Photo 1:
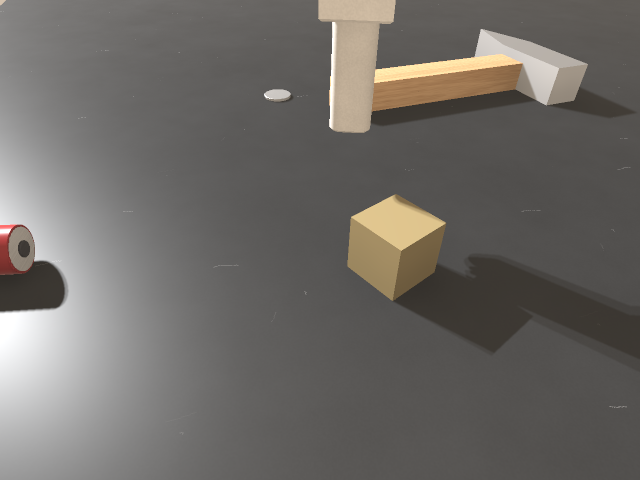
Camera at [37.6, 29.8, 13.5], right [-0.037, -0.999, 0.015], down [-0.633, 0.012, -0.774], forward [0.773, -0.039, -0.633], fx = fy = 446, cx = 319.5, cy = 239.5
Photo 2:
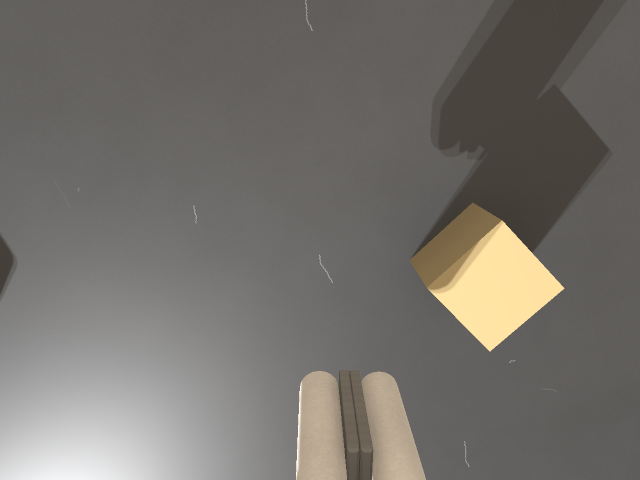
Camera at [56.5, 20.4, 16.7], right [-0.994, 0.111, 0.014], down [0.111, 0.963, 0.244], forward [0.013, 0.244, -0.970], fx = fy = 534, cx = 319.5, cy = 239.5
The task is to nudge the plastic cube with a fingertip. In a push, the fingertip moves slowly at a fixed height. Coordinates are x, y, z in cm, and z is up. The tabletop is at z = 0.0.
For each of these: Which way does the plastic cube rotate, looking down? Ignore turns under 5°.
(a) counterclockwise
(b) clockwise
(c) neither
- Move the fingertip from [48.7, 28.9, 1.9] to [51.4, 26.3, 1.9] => c
